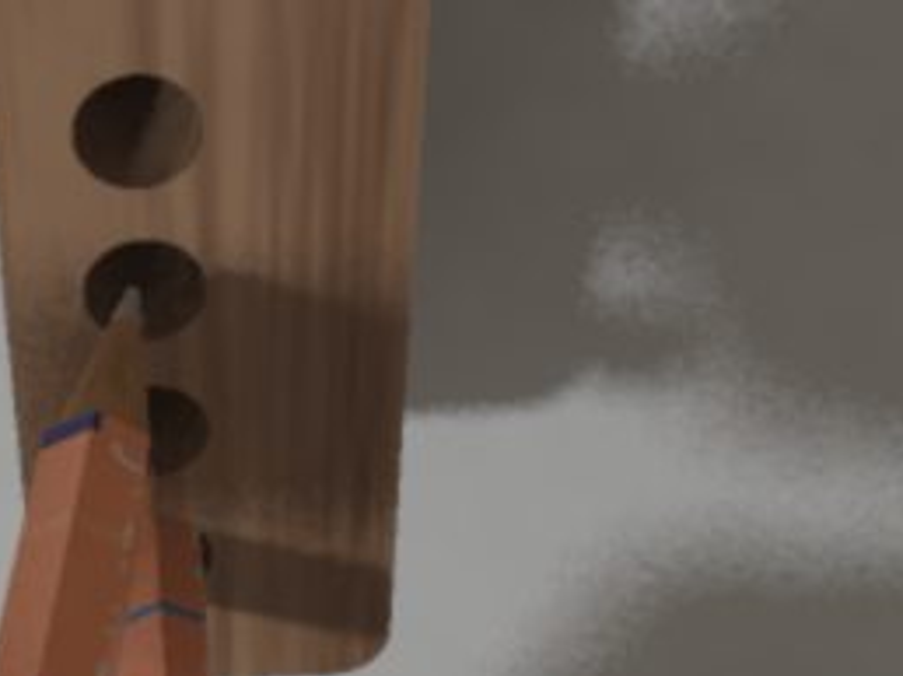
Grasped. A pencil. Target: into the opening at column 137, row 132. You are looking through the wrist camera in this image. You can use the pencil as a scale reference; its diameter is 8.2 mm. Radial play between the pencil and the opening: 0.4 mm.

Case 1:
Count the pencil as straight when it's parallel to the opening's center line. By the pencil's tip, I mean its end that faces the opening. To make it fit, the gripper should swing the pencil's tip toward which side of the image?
Left
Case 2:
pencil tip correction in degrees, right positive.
-9
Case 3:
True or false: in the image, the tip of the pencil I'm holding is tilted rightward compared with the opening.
True
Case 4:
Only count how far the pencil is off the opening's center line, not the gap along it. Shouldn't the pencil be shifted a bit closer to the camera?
Yes
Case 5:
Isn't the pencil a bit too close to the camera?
No
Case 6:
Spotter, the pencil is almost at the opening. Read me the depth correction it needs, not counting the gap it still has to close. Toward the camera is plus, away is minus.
+12.9 mm
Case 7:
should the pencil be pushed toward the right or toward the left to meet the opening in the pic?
toward the right
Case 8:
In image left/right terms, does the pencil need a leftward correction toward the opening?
No
